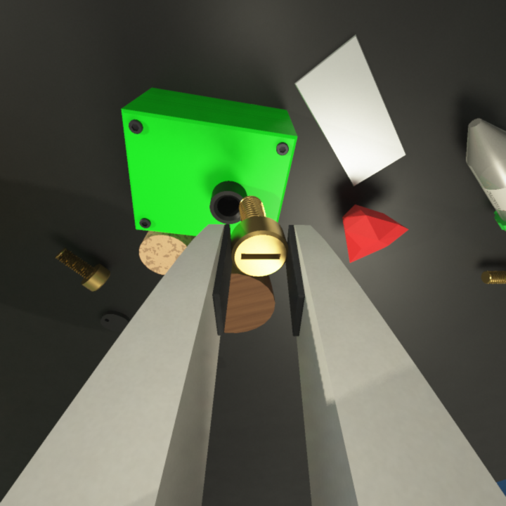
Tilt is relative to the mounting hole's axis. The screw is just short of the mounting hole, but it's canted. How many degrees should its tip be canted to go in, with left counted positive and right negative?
-5°

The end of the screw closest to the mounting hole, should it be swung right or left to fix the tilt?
It should be swung right.

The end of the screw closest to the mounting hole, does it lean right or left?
It leans left.

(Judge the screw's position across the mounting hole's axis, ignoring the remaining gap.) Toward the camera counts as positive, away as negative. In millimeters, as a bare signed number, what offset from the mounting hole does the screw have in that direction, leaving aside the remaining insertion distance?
6

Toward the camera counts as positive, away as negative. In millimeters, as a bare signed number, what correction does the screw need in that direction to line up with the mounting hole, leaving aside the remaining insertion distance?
-6

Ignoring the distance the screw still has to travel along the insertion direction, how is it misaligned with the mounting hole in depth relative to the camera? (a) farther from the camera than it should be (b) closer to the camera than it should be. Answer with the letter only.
b

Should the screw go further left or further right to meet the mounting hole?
left

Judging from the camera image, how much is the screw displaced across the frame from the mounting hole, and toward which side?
10 mm toward the right
